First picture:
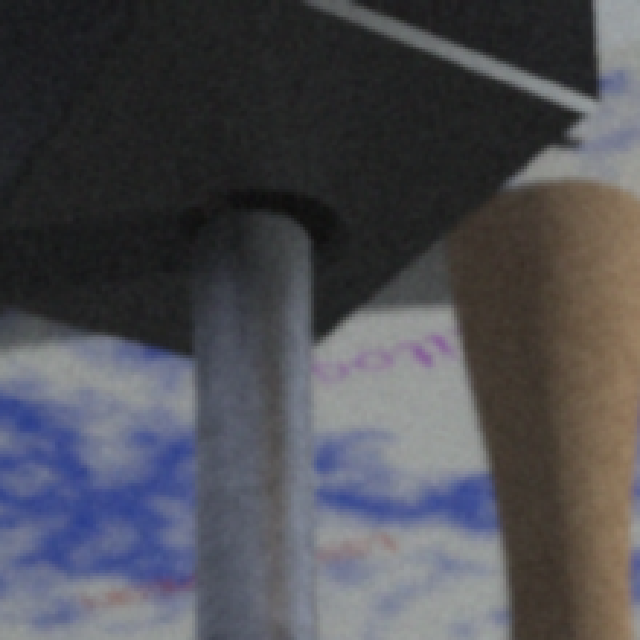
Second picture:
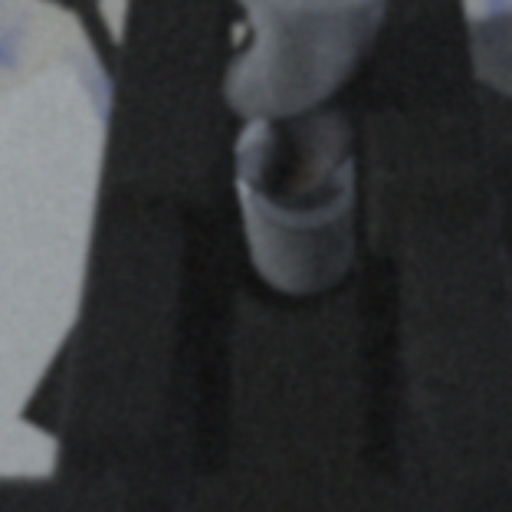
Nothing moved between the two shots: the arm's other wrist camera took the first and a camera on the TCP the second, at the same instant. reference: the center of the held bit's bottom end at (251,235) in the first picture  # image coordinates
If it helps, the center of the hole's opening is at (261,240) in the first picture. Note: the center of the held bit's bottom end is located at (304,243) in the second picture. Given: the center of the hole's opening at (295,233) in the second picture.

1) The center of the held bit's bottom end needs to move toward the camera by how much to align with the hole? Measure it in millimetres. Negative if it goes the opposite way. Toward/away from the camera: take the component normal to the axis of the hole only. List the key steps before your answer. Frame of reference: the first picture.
Leading end at (251,235), hole at (261,240)
Gap along the axis ≈ 0.2 mm
Pushed straight in, it lands at (251,233)
Its miss has a component of 6.6 px toward the camera
Scale that way ≈ 8.01 px/mm
Offset = 6.6 / 8.01 = 0.8 mm
Final answer: -0.8
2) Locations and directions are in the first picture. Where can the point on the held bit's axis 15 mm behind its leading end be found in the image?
(254,429)
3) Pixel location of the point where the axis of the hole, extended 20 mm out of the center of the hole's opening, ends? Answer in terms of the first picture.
(263,500)
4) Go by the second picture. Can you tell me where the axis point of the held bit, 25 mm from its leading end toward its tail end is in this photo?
(301,185)
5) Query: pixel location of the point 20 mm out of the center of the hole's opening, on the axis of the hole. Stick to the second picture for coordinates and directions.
(293,185)
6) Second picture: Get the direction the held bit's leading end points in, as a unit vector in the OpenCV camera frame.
[0.01, 0.24, 0.97]
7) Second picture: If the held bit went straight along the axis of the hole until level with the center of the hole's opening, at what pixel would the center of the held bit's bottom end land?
(304,243)
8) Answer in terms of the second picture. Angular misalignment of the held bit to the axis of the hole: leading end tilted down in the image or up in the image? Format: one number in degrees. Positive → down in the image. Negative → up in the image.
0
